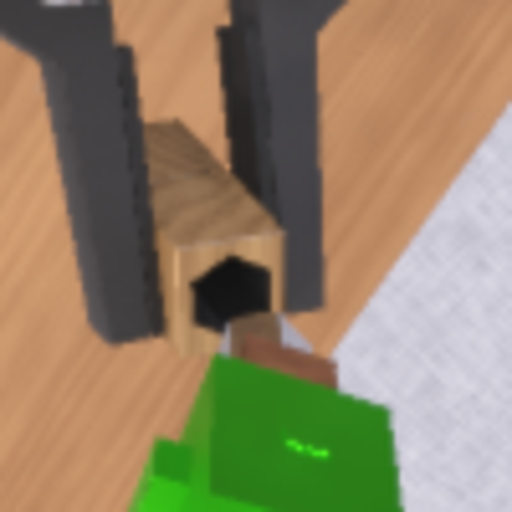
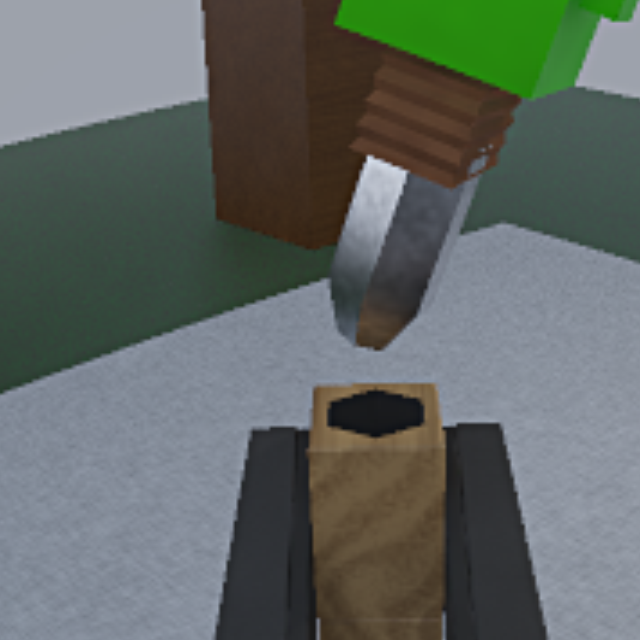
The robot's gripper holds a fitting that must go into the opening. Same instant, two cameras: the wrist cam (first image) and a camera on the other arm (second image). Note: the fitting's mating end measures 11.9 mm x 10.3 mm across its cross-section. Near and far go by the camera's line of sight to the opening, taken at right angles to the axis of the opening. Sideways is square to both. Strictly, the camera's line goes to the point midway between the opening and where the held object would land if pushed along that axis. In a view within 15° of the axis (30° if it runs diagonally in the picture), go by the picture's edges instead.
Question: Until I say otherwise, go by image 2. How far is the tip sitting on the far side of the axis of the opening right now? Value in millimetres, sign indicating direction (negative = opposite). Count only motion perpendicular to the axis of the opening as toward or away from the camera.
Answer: +1.1

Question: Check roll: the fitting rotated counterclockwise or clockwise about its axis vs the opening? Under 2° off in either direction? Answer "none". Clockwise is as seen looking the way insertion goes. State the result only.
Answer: Clockwise

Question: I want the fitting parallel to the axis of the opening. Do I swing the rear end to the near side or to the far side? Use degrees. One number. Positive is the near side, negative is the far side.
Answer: -1

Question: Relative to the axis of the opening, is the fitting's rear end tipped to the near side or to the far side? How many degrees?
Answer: Near side, 1°

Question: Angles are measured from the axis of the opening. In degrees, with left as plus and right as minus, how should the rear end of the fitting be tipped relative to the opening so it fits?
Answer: +19°

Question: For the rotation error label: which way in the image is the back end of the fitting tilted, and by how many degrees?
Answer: Right, 19°
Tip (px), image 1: x=262, y=332
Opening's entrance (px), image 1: x=231, y=296
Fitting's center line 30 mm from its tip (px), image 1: x=263, y=460
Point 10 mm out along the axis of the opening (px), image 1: x=258, y=331
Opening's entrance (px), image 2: x=375, y=412
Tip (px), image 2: x=364, y=337
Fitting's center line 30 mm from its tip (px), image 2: x=458, y=72
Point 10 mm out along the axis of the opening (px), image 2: x=374, y=327
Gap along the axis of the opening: 8.4 mm
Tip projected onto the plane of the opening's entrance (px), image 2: x=366, y=408
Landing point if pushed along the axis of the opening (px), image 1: x=239, y=303

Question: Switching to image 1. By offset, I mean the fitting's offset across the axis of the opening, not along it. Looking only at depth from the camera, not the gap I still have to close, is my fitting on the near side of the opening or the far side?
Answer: It's on the far side.
